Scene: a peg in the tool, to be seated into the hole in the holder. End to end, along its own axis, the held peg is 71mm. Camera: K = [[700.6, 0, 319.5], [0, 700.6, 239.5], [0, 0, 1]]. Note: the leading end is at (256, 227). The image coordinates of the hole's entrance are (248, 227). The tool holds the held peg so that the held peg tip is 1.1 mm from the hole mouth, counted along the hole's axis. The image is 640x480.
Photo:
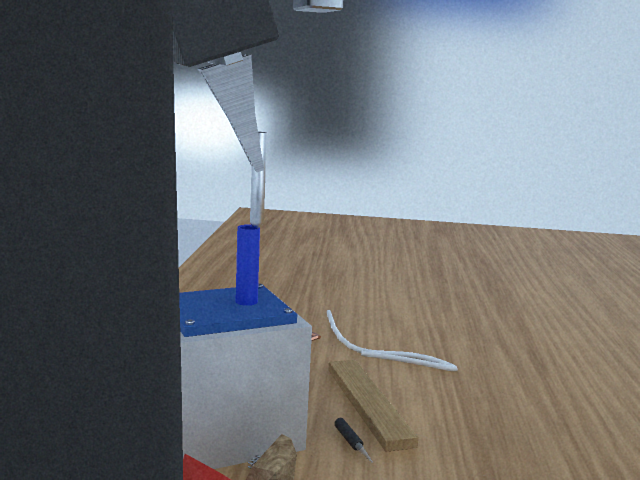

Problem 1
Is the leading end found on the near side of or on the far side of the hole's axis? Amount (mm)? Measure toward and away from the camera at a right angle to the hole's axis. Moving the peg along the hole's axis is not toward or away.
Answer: Hard to tell from this view: probably between 13.0 mm to the near side and 1.0 mm to the far side. A closer look or another angle would help.
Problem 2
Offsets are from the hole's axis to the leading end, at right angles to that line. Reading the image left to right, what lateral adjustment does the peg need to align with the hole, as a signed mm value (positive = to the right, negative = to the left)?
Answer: -6.0 mm
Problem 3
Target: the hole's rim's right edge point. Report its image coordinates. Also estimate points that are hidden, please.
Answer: (257, 227)
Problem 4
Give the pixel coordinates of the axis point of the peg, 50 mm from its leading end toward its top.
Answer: (258, 161)
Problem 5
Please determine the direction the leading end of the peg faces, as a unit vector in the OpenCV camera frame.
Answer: [-0.05, 0.97, 0.25]
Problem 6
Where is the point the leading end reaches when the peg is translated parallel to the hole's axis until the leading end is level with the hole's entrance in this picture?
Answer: (256, 229)
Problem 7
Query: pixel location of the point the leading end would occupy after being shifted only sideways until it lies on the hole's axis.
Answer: (248, 225)
